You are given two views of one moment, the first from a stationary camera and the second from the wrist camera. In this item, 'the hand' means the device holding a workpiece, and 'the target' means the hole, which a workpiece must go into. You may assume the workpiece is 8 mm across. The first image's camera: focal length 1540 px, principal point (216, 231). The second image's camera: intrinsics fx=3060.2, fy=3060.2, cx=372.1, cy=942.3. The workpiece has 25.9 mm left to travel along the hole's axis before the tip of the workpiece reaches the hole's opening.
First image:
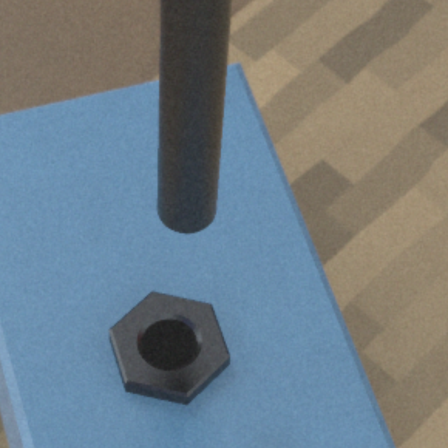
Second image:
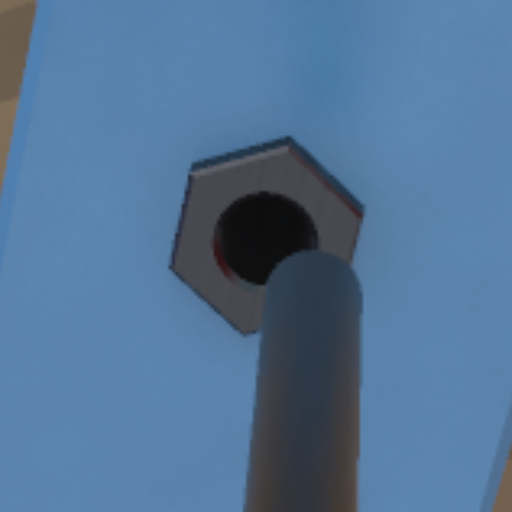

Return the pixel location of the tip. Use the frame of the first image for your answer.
(186, 208)

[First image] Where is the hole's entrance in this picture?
(169, 341)

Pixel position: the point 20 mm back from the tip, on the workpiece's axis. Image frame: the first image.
(190, 119)

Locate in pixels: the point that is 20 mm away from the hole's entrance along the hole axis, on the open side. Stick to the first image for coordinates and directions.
(171, 271)

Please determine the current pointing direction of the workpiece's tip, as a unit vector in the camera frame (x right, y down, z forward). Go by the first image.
[-0.04, 0.54, 0.84]

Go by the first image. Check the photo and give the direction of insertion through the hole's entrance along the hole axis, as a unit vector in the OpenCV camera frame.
[-0.04, 0.54, 0.84]

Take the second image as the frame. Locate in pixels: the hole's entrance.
(265, 243)

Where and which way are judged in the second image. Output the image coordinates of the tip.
(313, 297)

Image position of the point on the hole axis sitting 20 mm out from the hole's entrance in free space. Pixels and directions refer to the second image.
(257, 323)

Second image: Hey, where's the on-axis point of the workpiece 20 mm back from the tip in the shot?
(308, 389)

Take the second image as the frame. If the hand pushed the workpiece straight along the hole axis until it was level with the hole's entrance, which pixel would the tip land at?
(319, 195)

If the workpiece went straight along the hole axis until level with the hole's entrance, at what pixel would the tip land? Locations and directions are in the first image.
(182, 304)

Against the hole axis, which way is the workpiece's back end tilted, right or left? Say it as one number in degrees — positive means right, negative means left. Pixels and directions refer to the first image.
0

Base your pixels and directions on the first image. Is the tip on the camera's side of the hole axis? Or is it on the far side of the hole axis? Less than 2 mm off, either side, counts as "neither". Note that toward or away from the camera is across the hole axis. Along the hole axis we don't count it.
far side

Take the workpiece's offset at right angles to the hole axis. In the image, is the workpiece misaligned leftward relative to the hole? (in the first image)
No
